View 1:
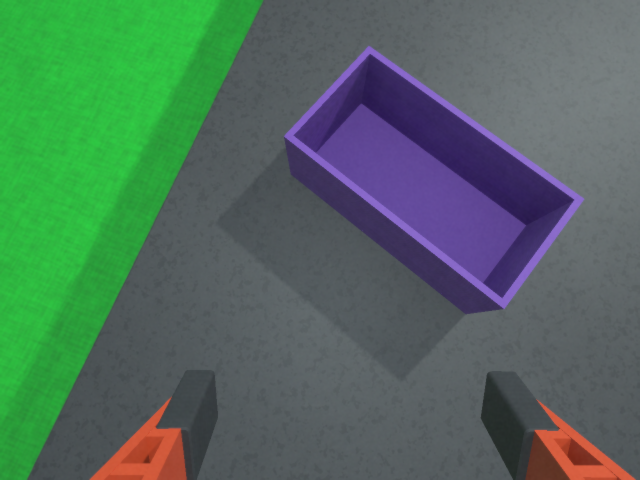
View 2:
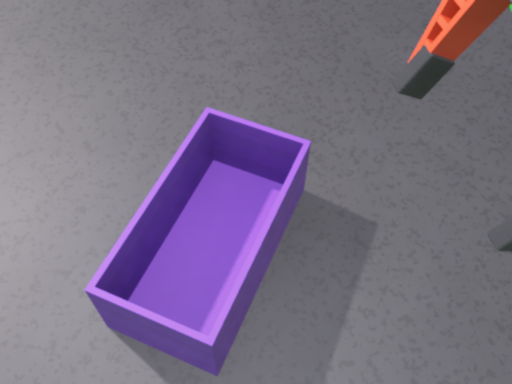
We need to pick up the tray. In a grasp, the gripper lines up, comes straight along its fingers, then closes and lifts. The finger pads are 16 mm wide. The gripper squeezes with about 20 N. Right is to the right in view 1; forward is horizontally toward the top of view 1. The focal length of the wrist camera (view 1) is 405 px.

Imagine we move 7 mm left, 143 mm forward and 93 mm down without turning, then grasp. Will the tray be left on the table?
No

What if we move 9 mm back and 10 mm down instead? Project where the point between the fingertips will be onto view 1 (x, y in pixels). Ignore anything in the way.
(347, 417)

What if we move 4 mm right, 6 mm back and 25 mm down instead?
(355, 401)

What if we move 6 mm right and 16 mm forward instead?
(365, 344)

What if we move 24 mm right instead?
(423, 395)

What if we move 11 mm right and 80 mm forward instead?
(376, 168)

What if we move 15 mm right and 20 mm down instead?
(386, 387)

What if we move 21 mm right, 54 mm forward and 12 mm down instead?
(400, 243)

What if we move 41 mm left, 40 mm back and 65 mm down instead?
(251, 465)
